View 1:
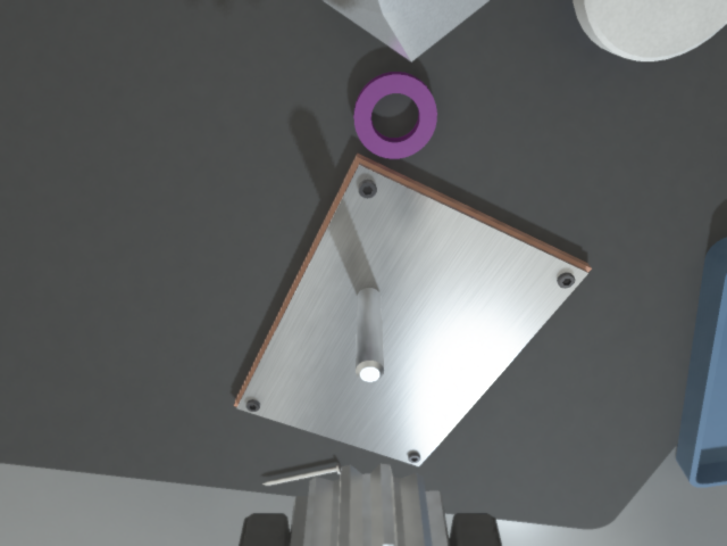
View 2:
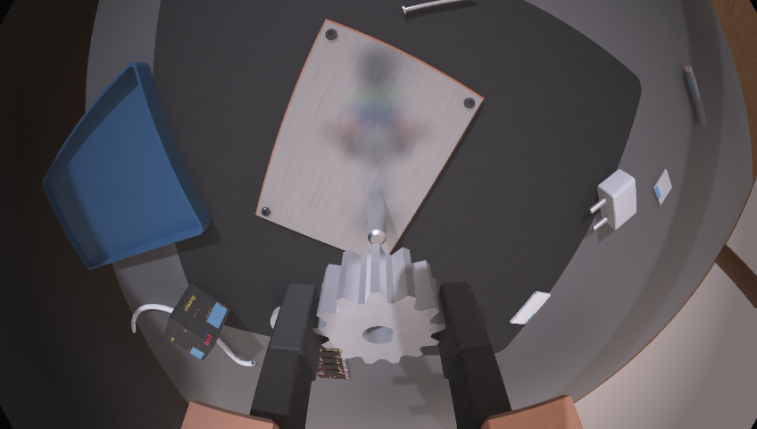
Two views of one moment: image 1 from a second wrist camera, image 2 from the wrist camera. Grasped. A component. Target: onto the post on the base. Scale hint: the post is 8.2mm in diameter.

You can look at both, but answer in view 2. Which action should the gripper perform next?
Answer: Shift the component 7.5 mm away from the camera. Then guide it straight on.
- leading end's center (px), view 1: (368, 512)
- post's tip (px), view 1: (369, 374)
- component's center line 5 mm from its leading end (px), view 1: (369, 534)
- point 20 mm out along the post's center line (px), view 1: (370, 432)
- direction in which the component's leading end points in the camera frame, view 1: [-0.01, -0.52, 0.85]
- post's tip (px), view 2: (377, 239)
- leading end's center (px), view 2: (379, 288)
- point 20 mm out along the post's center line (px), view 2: (377, 270)
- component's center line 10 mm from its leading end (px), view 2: (379, 314)
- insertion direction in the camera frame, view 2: [-0.02, -0.50, 0.87]
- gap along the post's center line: 36.5 mm
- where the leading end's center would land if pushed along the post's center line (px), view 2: (378, 224)
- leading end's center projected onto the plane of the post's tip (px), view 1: (368, 393)

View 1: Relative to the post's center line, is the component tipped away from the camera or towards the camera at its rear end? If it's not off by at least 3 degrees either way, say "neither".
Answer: neither

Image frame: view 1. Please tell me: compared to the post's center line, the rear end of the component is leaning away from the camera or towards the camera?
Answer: towards

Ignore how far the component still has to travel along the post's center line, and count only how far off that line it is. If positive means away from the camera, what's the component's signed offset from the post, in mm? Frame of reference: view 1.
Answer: +7.4 mm

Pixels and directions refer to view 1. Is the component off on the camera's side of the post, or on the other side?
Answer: the other side
